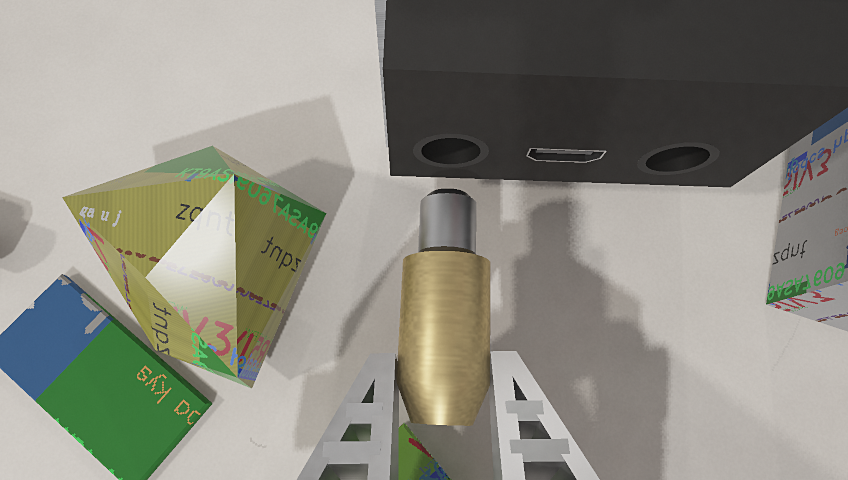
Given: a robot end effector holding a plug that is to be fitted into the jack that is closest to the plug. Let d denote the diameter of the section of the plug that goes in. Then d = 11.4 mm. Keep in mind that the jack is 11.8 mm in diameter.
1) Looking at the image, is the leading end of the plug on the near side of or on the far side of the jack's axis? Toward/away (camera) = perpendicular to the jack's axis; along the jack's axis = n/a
Far side

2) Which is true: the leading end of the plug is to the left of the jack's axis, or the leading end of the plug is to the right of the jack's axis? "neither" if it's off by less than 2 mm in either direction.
neither

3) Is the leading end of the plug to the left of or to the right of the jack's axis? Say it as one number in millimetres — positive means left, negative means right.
+0.3

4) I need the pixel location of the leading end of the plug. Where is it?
(448, 195)

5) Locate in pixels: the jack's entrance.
(450, 151)

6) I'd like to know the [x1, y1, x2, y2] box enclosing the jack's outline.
[421, 137, 480, 164]

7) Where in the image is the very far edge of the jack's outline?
(450, 164)

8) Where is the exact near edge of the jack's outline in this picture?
(451, 137)

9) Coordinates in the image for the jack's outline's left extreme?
(421, 151)

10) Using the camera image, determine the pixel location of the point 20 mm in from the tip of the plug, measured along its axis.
(445, 293)

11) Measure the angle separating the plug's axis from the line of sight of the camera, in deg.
69

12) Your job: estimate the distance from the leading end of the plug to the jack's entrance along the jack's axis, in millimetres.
7.6

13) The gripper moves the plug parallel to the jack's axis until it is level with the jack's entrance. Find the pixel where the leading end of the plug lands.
(449, 161)
